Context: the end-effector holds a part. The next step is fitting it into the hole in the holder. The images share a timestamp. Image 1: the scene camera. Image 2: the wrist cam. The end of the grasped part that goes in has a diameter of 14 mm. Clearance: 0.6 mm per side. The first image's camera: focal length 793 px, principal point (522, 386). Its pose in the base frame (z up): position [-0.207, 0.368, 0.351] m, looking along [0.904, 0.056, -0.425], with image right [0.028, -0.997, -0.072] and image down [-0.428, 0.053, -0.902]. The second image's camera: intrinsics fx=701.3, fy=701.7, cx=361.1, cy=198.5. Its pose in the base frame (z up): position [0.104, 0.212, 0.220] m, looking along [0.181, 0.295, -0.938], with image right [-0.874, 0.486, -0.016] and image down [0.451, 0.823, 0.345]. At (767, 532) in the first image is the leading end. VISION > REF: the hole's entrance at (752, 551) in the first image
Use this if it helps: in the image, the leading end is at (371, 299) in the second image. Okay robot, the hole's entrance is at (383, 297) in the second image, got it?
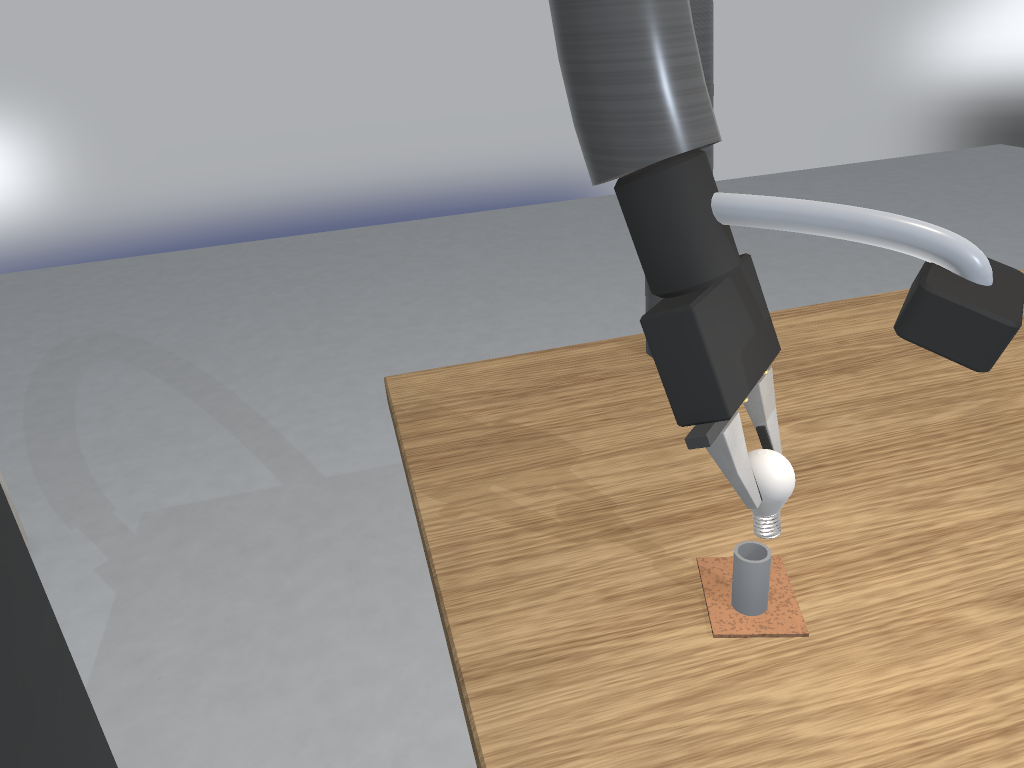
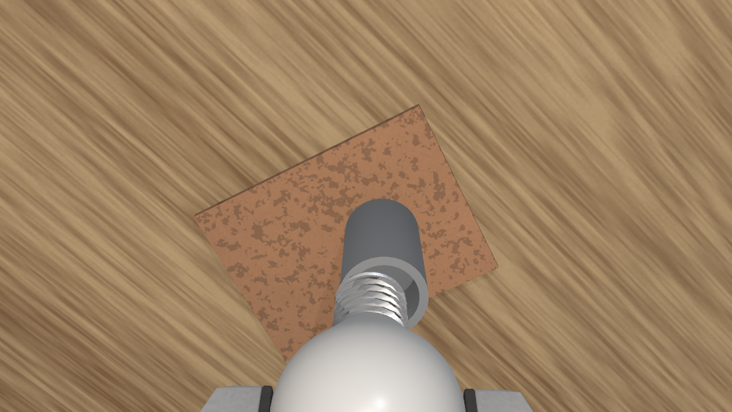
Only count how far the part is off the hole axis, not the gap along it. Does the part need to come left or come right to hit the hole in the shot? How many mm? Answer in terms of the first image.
Left, 7 mm

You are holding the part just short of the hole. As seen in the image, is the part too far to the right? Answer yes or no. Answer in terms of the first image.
Yes

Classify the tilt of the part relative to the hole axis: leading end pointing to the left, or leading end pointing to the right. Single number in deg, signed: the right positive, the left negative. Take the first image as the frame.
6

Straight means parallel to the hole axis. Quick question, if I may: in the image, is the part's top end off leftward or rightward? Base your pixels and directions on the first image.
It is off 6° leftward.
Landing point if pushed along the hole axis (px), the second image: (371, 270)
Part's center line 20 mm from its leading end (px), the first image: (765, 498)

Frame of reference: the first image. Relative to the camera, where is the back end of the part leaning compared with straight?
Away from the camera

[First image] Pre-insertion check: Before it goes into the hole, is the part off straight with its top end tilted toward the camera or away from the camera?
Its top end is tilted 2° away from the camera.
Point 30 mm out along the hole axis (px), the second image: (386, 380)
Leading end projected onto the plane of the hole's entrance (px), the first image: (766, 551)
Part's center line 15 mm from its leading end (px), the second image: (369, 349)

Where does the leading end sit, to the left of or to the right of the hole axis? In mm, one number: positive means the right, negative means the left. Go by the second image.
-3

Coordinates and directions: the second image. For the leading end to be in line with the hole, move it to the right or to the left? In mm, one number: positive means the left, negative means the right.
-3
